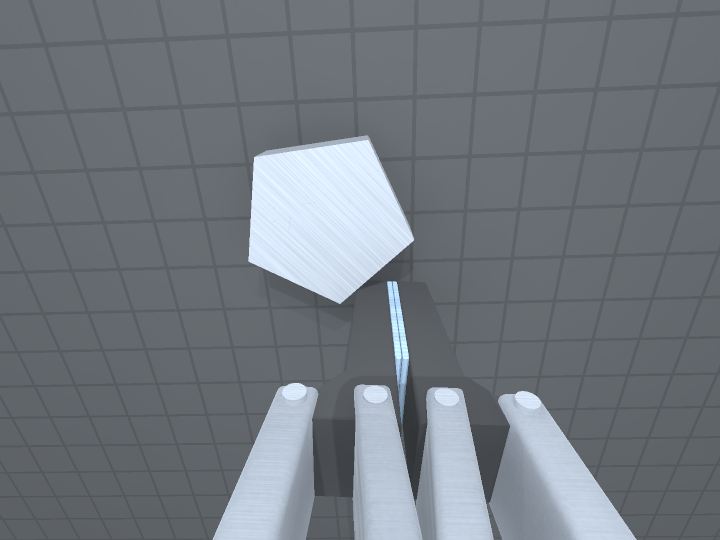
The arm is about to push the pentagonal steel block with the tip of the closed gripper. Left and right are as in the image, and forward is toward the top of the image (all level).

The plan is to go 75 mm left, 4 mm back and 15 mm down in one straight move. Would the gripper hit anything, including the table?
Yes
